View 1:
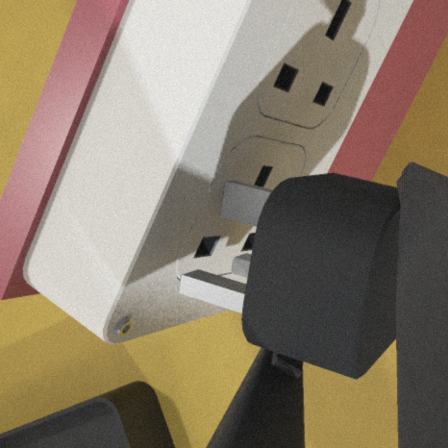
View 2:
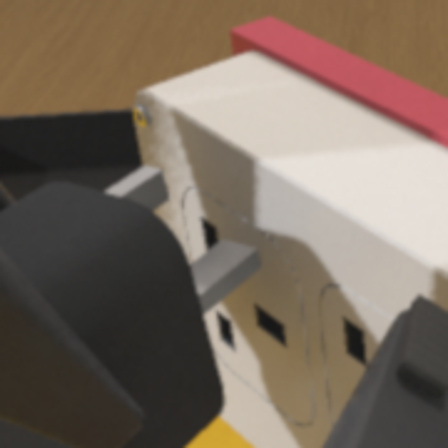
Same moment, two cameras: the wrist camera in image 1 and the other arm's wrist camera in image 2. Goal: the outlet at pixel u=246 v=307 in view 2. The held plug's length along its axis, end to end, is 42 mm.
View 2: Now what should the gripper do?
Swing the held plug's rear end 11° toward the top of the picture and 11° away from the viewer, pivoting on its leading end. Turn it 5° clockwise, as seen from its rear end. Move the held plug 13 mm toward the bottom of the picture and 7 mm away from the viewer. Then slide it straight in.
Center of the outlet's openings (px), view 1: (247, 210)
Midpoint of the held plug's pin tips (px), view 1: (220, 230)
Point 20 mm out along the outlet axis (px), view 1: (313, 251)
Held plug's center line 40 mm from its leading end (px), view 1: (389, 277)
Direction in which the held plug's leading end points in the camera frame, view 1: [-0.92, -0.24, 0.30]
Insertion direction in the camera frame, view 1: [-0.82, -0.49, 0.29]
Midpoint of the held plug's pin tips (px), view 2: (212, 242)
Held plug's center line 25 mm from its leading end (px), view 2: (106, 324)
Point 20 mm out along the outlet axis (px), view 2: (149, 359)
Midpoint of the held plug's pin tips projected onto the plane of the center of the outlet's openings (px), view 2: (227, 235)
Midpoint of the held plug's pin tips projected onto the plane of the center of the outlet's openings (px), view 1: (209, 223)
